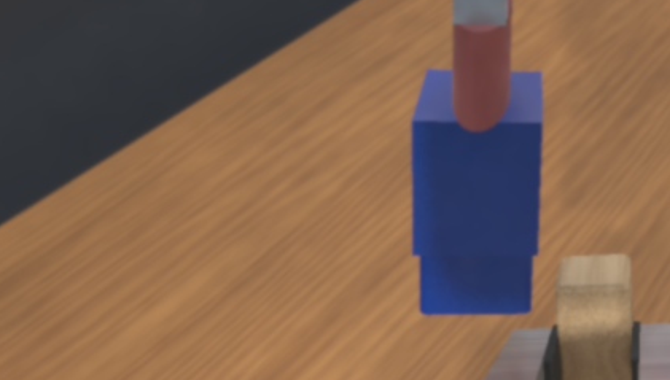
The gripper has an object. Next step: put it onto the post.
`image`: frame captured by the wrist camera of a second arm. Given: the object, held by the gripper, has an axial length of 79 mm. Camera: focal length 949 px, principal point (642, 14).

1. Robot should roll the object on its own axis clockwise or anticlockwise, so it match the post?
clockwise

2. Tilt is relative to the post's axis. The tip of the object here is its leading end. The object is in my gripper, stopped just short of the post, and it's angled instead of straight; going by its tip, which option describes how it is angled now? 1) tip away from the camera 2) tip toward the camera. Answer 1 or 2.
1

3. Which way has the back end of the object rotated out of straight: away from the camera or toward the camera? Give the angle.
Toward the camera, 6°

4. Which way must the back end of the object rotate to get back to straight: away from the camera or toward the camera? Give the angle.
Away from the camera, 6°

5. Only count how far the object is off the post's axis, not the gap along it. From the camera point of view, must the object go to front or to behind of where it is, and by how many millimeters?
To behind, 4 mm

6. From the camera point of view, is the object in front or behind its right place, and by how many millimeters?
In front, 4 mm

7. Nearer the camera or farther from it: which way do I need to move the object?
Farther from it.

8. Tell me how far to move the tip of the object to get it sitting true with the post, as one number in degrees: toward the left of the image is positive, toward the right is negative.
-5°

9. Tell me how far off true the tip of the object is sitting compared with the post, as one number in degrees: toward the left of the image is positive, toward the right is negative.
5°

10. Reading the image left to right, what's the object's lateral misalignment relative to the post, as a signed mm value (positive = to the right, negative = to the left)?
-19 mm

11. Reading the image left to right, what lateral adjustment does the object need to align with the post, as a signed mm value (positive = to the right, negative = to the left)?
+19 mm
